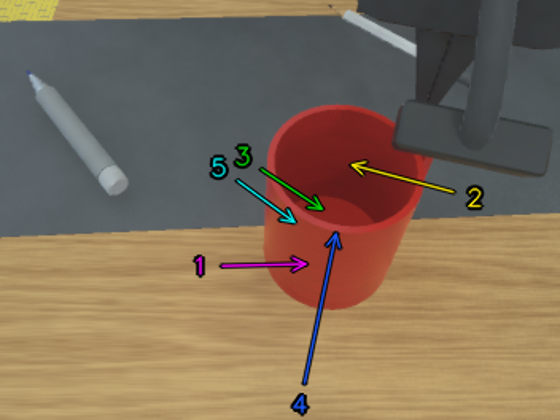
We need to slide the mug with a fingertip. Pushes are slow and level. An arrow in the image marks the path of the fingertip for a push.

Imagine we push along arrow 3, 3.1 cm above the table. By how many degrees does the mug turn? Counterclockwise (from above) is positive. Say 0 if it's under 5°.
0
